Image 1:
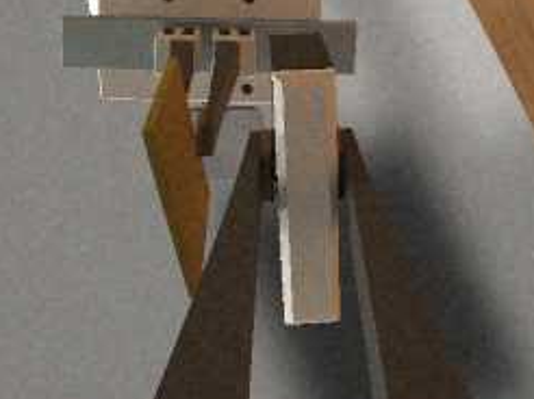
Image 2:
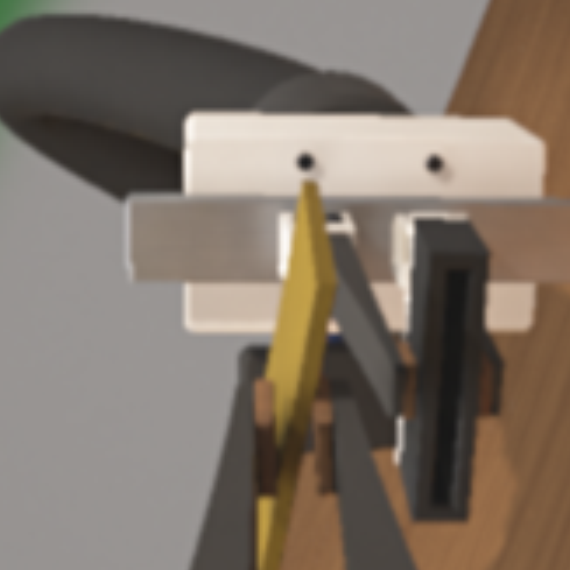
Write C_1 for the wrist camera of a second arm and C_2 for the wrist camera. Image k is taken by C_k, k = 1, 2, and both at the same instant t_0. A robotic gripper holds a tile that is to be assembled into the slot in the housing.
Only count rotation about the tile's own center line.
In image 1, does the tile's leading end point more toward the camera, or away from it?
toward
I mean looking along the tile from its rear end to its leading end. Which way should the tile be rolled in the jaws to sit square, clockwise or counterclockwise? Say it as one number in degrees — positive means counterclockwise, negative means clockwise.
13
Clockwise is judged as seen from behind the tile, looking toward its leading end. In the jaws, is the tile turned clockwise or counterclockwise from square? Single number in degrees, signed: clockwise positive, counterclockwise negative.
13
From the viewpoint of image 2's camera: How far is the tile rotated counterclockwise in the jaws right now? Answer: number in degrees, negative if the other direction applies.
-13
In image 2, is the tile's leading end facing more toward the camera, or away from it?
away
